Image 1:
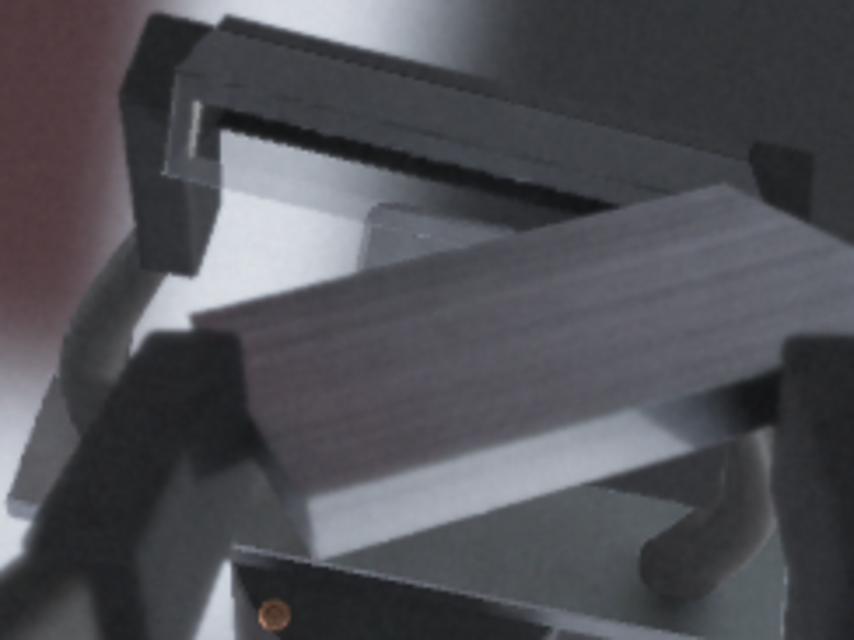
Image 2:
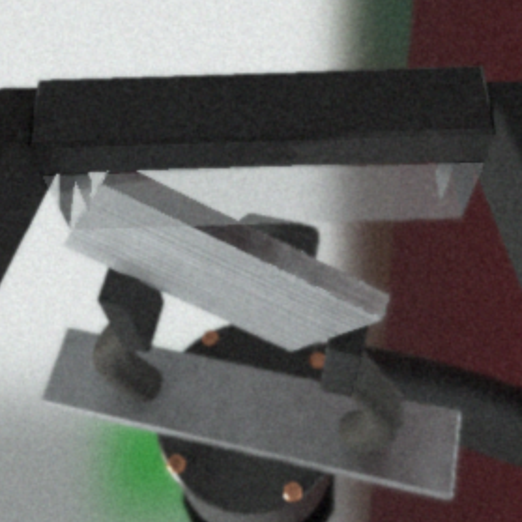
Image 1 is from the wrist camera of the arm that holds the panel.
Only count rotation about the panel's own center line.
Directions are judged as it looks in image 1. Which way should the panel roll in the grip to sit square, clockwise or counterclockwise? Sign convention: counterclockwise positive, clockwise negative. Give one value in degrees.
-6.3

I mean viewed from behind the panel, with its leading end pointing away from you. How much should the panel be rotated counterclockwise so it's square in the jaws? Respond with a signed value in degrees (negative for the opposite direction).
-6.3

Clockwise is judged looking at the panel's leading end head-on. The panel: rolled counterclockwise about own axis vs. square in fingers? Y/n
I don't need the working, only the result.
No
